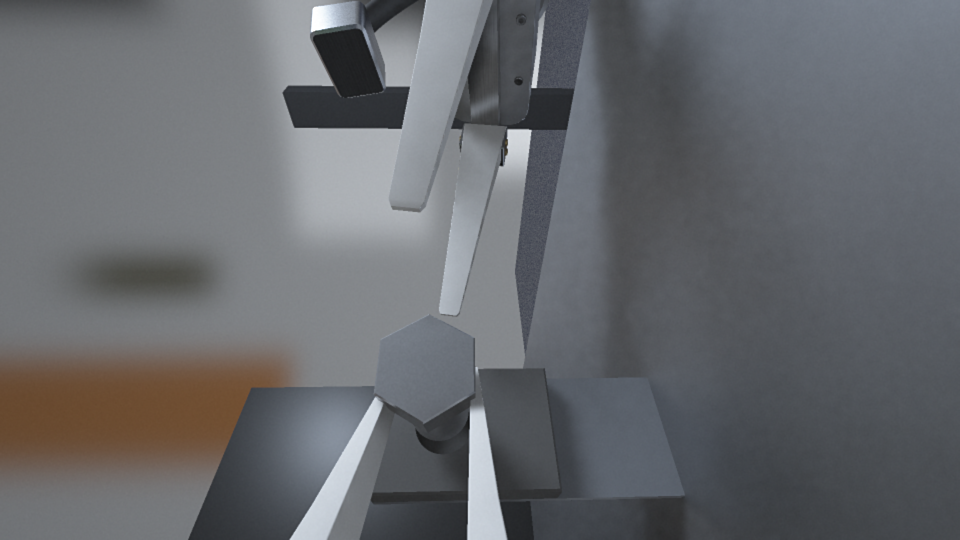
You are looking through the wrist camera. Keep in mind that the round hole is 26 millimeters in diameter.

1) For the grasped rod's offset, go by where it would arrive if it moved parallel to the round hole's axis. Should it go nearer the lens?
Yes
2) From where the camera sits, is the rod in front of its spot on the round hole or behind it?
behind
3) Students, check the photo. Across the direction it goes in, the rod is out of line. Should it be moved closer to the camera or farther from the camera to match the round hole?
Closer
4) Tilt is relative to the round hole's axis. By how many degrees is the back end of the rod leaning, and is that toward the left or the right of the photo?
2°, toward the left.
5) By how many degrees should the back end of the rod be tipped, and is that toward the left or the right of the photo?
2°, toward the right.
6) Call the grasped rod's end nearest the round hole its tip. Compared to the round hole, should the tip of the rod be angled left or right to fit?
Left.
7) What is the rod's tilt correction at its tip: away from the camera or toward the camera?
The tip needs 7° toward the camera.
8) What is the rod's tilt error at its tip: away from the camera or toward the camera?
The tip is off by 7° away from the camera.
